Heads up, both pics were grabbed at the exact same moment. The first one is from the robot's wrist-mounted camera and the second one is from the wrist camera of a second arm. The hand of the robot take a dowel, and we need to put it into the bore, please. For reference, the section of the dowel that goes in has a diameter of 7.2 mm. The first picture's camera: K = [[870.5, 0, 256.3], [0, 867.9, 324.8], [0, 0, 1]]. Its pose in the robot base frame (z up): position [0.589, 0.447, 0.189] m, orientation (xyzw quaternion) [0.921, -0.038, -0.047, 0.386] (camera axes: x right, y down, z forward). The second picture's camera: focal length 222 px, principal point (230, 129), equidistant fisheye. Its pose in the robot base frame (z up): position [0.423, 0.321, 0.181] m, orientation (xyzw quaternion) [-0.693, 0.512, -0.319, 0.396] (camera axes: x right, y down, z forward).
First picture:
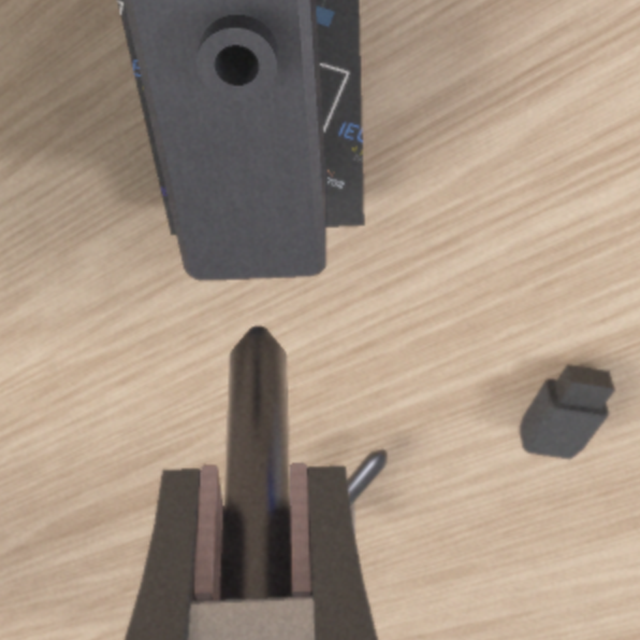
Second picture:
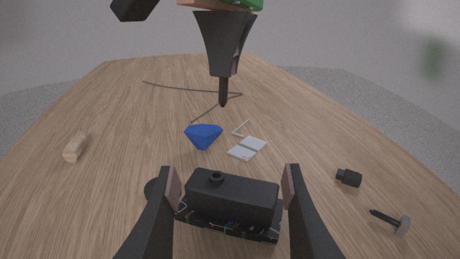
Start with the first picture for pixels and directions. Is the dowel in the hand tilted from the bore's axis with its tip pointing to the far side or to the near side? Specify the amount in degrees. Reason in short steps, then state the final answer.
If it were straight, the dowel would be seen about 46° from end-on
It's seen about 46° from end-on
Its back end leans 46 - 46 = 0°
Final answer: 0°
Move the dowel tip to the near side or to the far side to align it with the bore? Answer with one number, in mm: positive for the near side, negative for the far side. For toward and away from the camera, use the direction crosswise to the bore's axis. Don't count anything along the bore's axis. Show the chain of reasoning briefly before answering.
The first picture: tip at (258, 333), bore at (236, 65)
The second picture: tip at (222, 106), bore at (216, 175)
Let g be the gap along the axis, d the offset away from the first picture's camera, and s the offset to the right in the first picture
s ≈ 7.5 mm
In the first picture it looks 32.0 mm out along the axis: 0.49 g + 0.87 d - 0.04 s = 32.0
In the second picture it looks 53.1 mm out along the axis: 0.76 g - 0.33 d + 0.56 s = 53.1
Solving: g = 64.7 mm, d = 0.7 mm
Final answer: 0.7
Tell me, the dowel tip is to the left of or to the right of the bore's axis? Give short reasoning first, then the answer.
Tip at (258, 333), bore at (236, 65)
Gap along the axis ≈ 64.8 mm
Pushed straight in, it lands at (278, 73)
Its miss has a component of 42.2 px right
Scale that way ≈ 5.59 px/mm
Offset = 42.2 / 5.59 = 7.5 mm
Final answer: right
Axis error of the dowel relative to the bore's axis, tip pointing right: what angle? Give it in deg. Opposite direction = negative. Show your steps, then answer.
Tip at (258, 333)
30 mm back along its center line: (256, 542)
If it were straight, that would be at (242, 541)
The difference has a component of 14.4 px right
At about 9.67 px/mm, that's 14.4 / 9.67 = 1.5 mm
Its back end leans asin(1.5 / 30) = 3° that way, so its tip points left
Final answer: -3
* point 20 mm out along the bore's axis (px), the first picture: (227, 127)
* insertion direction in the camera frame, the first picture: [0.06, -0.71, 0.70]
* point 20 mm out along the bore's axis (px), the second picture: (216, 157)
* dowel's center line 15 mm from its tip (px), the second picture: (223, 88)
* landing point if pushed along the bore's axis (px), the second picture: (221, 171)
